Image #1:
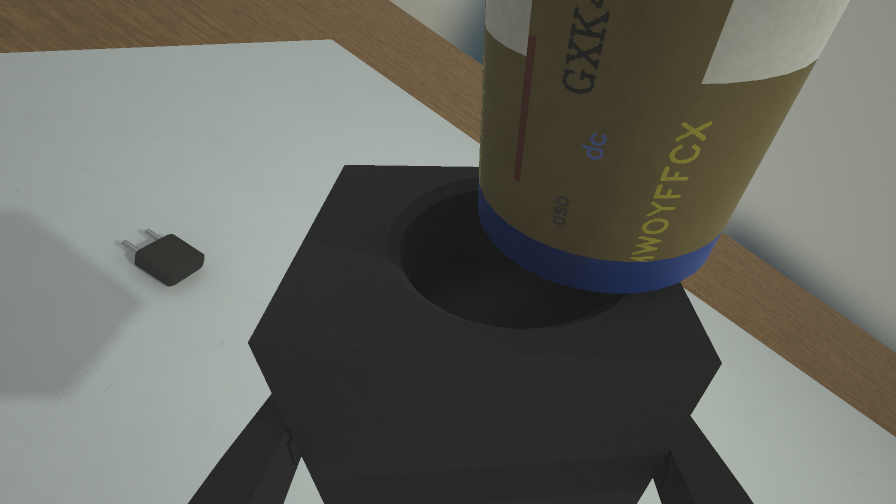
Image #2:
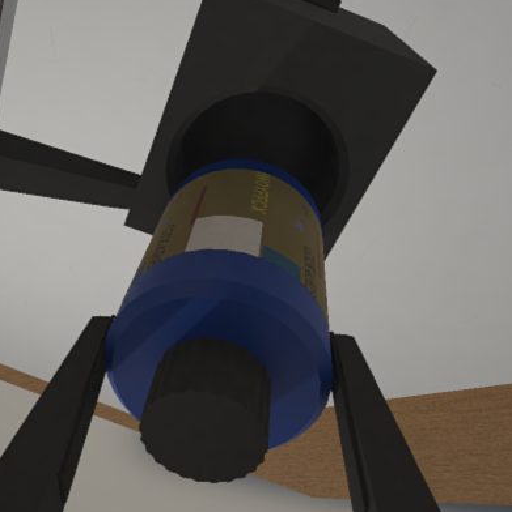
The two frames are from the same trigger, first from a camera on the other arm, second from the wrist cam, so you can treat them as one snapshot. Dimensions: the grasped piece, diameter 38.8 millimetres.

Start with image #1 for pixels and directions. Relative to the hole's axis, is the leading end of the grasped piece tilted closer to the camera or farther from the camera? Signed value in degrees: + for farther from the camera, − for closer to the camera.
4.5
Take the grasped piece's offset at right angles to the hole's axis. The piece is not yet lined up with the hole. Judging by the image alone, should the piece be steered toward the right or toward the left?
Toward the left
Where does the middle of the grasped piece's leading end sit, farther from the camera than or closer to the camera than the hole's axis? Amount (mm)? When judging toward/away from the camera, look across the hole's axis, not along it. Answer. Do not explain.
Farther, 4 mm
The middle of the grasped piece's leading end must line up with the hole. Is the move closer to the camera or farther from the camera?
Closer
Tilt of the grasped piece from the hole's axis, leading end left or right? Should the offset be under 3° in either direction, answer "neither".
neither
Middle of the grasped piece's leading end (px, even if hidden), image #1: [587, 217]
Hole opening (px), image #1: [510, 235]
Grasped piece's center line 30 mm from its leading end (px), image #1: [635, 35]
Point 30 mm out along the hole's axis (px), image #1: [526, 58]
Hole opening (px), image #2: [256, 176]
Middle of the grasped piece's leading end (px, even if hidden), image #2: [241, 229]
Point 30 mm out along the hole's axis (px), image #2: [258, 237]
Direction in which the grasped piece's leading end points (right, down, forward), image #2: [0.17, -0.48, 0.86]
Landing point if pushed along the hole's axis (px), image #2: [241, 223]
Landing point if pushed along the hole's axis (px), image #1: [584, 231]
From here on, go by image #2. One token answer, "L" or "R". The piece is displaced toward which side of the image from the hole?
L
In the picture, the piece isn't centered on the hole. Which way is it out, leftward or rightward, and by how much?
Leftward, 4 mm
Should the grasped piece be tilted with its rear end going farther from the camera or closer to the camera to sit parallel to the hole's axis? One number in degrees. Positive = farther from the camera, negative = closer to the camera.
1.4
